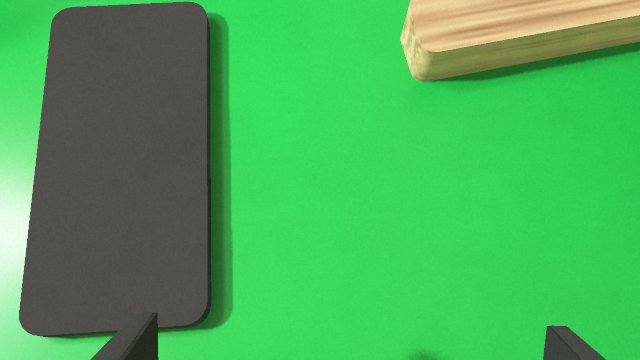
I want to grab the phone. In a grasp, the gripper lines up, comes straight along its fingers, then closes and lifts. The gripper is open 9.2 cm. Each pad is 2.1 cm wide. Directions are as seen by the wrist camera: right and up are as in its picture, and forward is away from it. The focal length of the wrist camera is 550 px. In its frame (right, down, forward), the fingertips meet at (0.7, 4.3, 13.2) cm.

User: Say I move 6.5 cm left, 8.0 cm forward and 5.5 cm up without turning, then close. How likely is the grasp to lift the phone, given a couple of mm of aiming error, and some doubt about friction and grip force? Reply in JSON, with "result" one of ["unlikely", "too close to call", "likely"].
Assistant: {"result": "unlikely"}

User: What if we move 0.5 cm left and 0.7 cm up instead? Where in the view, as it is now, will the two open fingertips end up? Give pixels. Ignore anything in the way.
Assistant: (135, 322) and (519, 335)
